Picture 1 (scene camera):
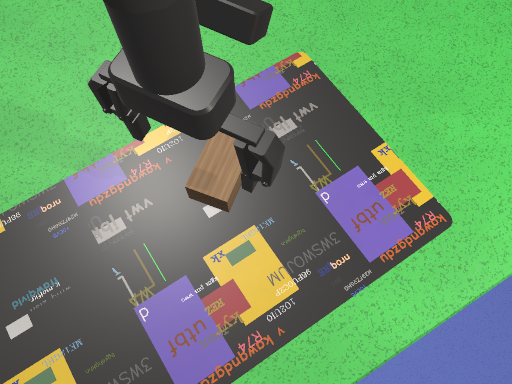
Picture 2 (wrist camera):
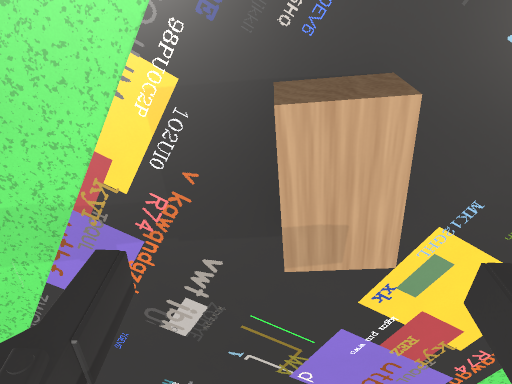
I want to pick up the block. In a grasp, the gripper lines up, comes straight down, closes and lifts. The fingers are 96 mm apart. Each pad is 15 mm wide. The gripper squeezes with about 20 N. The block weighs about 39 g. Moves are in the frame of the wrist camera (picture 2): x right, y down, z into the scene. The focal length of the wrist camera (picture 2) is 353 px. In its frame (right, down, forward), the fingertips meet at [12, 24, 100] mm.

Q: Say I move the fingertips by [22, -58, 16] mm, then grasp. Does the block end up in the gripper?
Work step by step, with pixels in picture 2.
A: Open fingertips: [215, 85] and [509, 91]
Their height above the table: 4 mm
Way in: clear.
The fingers overlap it by 22 mm from their tips.
Width at the pads: 39 mm
Once gripped, the pads press on it head-on.
Weight: about 39 g
Center of mass: [336, 177], 29 mm horizontally from the middle of where it's gripped
The pads can hold that.
Answer: Yes.
